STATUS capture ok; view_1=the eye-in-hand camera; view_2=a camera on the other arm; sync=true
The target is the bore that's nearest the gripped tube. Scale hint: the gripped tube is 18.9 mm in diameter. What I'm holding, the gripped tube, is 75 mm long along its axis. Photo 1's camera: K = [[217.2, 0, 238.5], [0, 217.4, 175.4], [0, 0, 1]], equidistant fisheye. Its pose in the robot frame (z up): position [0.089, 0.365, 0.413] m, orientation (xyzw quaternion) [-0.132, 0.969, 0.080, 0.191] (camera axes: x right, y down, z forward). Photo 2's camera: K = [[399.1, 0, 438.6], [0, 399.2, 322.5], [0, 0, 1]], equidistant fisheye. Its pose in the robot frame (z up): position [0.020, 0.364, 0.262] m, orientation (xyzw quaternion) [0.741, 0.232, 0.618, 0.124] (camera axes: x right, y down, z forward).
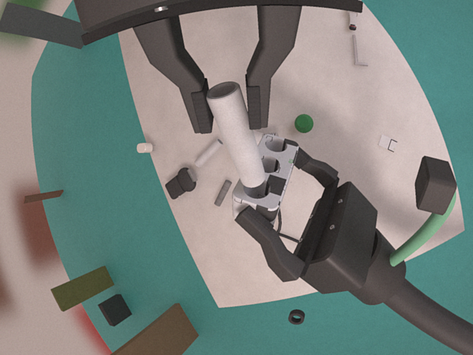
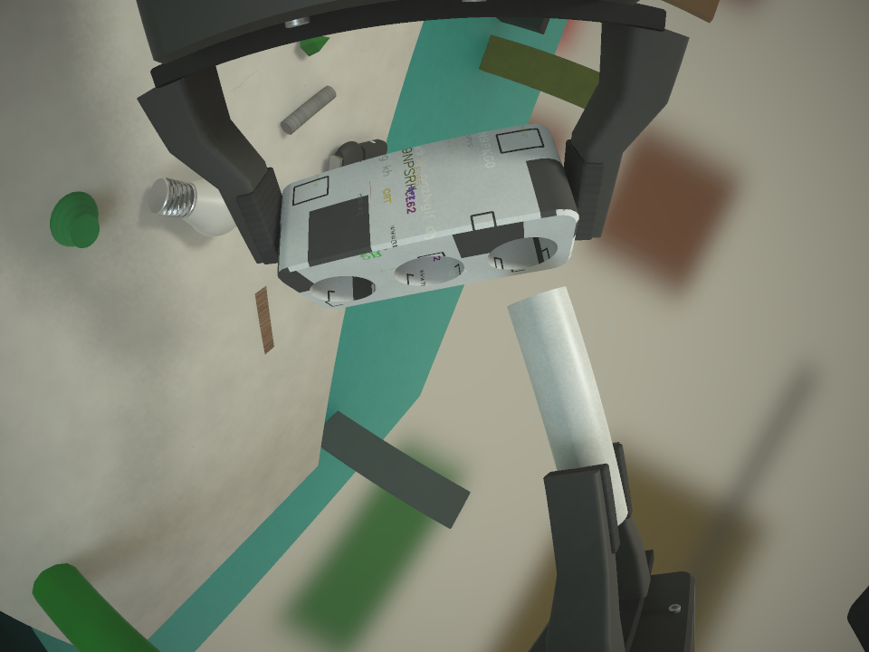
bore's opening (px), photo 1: (256, 187)
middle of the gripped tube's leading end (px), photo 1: (253, 177)
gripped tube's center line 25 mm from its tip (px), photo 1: (245, 154)
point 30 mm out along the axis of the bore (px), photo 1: (260, 160)
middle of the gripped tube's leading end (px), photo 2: (536, 297)
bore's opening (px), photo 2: (522, 254)
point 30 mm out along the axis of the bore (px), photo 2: (541, 350)
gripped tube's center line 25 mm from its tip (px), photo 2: (561, 376)
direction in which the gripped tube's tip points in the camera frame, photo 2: [-0.30, -0.95, 0.08]
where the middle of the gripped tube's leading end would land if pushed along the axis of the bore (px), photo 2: (528, 258)
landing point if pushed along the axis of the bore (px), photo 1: (252, 187)
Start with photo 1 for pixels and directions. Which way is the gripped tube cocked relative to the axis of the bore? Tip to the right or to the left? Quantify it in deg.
15 degrees right
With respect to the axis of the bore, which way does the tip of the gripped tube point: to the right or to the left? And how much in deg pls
15 degrees right
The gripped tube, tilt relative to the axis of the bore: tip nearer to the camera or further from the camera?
further
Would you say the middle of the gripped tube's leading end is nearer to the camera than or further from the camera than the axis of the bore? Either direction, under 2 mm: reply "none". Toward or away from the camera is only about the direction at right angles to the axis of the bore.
none
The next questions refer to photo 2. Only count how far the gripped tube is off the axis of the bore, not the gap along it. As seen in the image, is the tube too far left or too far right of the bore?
Too far right
